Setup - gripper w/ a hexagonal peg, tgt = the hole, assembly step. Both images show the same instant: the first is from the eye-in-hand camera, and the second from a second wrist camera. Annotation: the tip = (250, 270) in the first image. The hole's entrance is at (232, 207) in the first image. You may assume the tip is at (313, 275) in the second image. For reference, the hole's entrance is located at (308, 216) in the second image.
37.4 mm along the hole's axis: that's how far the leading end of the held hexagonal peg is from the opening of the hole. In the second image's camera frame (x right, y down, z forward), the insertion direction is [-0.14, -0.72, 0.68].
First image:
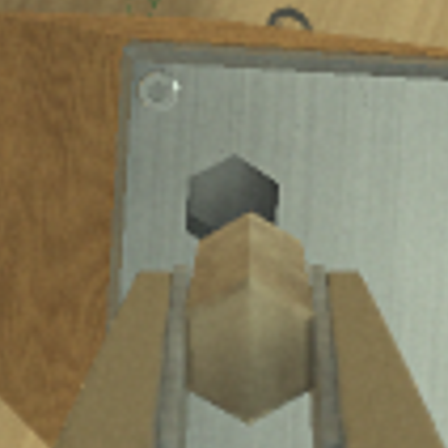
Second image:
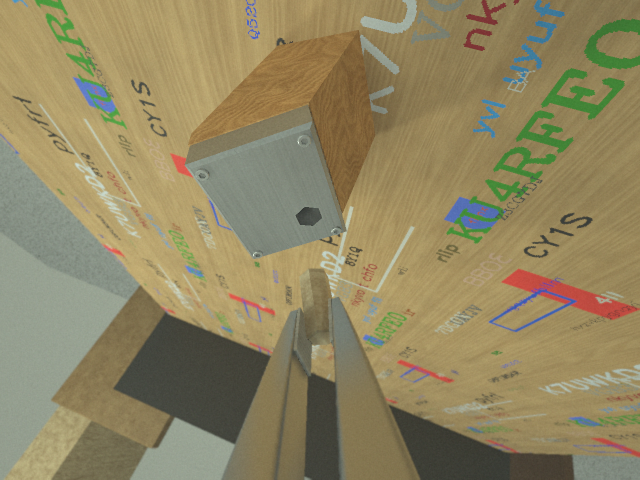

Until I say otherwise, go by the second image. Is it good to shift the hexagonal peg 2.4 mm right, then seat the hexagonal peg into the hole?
Not yet. Roll the hexagonal peg 3° clockwise, as seen from its back end. Then make that move, and push it straight in.
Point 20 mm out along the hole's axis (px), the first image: (230, 236)
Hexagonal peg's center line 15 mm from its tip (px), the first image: (249, 307)
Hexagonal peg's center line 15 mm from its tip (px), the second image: (318, 304)
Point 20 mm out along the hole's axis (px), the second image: (313, 244)
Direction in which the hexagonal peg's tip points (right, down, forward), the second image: [-0.14, -0.71, 0.69]
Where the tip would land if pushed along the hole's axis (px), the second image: (304, 218)
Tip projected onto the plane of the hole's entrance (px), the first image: (250, 208)
